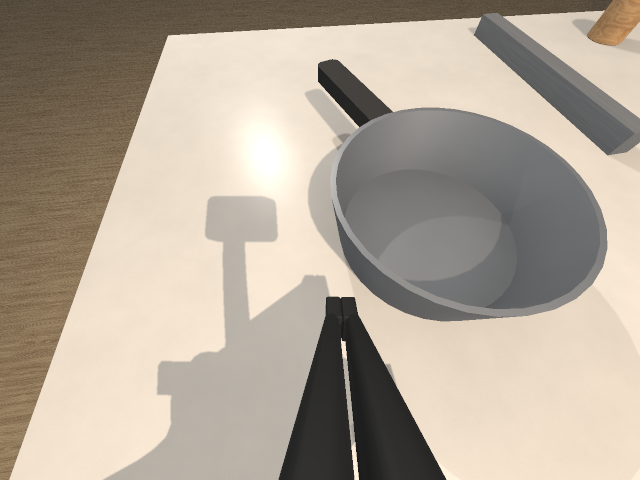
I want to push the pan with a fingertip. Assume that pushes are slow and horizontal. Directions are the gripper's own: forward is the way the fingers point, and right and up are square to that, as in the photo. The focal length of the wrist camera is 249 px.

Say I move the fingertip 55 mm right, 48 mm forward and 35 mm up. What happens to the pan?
It slides along with almost no turn.

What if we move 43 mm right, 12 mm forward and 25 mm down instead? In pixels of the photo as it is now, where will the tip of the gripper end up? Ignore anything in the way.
(408, 328)

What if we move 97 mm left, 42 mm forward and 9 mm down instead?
(194, 276)

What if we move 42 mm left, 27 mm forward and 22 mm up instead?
(266, 246)

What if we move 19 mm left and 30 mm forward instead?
(307, 276)

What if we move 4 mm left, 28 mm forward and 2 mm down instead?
(330, 280)
